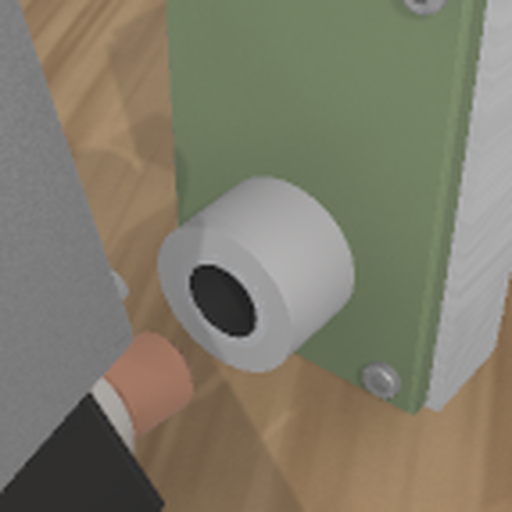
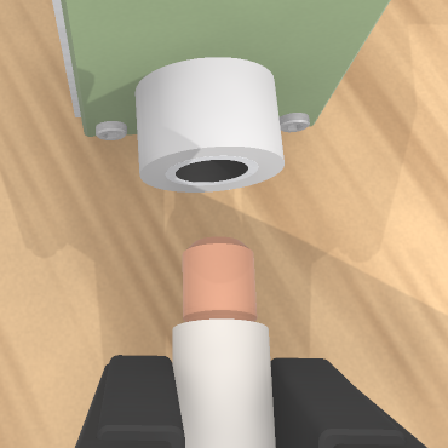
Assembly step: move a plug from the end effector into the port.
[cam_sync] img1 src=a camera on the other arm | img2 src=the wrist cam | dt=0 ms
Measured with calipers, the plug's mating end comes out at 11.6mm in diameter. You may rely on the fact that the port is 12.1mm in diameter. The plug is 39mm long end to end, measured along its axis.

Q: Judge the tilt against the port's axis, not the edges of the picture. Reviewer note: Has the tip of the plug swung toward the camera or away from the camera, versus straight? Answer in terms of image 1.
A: The tip has swung 3° away from the camera.

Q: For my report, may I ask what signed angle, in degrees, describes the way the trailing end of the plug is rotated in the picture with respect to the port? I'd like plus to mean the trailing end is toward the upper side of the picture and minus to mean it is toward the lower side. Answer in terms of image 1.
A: +7°

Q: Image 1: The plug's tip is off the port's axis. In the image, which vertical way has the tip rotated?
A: Down

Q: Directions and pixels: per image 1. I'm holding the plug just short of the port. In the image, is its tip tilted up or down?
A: Down

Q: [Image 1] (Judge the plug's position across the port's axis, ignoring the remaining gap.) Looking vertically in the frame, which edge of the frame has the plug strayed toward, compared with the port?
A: The bottom edge

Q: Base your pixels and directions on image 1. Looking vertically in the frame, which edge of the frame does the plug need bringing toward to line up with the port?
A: The top edge

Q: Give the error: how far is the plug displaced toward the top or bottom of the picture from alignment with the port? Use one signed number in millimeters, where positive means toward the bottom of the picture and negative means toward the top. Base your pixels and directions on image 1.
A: +2 mm

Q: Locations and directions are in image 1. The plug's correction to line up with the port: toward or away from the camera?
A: Toward
